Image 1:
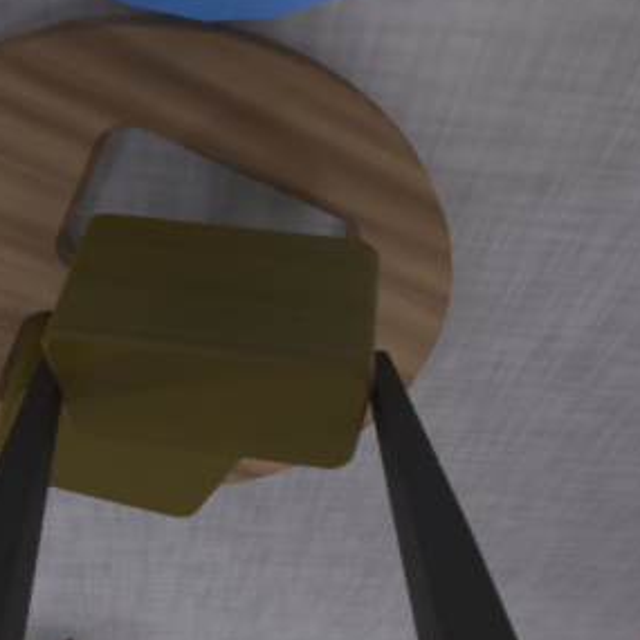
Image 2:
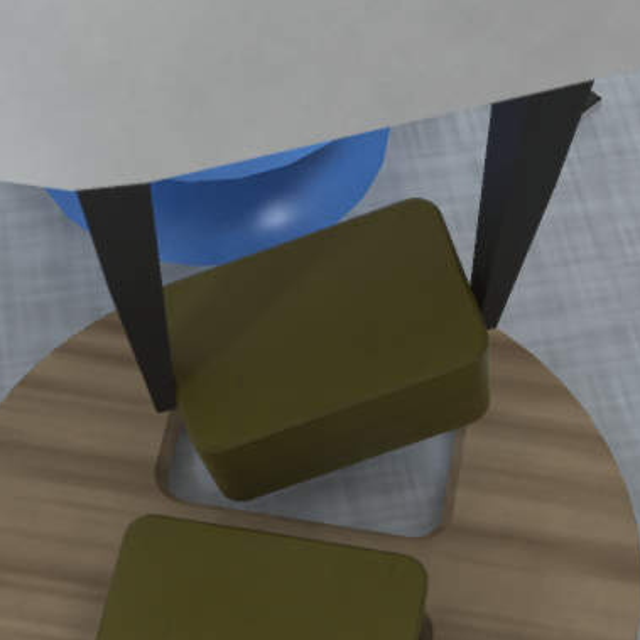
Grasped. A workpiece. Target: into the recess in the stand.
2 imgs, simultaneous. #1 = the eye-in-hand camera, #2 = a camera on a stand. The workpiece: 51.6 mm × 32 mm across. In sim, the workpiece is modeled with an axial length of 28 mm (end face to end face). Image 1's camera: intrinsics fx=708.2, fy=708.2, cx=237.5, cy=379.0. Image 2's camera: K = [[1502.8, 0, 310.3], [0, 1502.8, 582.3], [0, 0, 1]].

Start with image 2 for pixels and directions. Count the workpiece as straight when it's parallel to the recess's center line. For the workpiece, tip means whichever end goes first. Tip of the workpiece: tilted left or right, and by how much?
Right by 7°
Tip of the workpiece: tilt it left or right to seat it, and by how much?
Left by 7°
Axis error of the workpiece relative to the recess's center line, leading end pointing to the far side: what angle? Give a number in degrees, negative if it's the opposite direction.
+12
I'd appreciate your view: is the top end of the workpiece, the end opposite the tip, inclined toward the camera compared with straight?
Yes
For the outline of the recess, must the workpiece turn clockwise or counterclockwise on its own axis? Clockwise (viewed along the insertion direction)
clockwise
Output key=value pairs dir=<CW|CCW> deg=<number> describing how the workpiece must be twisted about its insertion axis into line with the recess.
dir=CW deg=27
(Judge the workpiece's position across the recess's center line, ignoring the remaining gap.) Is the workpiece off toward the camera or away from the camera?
away from the camera
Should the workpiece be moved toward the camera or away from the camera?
toward the camera
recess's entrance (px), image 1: (209, 246)
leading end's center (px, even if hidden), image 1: (232, 286)
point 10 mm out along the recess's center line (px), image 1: (209, 277)
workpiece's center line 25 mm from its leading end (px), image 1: (209, 396)
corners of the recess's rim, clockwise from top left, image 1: (115, 122), (361, 233), (279, 340), (58, 259)
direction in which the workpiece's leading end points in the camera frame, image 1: [0.15, -0.81, 0.56]
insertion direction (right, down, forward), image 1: [-0.04, -0.73, 0.69]
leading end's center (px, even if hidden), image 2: (334, 385)
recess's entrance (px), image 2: (313, 439)
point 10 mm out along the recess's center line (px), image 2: (313, 410)
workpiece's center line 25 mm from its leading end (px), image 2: (317, 327)
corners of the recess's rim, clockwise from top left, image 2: (196, 348), (462, 389), (438, 536), (159, 491)
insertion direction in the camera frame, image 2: [0.00, 0.45, 0.89]
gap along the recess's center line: 14.3 mm
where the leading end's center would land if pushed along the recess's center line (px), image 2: (332, 427)
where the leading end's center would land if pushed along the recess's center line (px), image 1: (229, 240)
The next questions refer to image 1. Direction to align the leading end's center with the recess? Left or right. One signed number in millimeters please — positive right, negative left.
-4.3
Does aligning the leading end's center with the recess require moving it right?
no
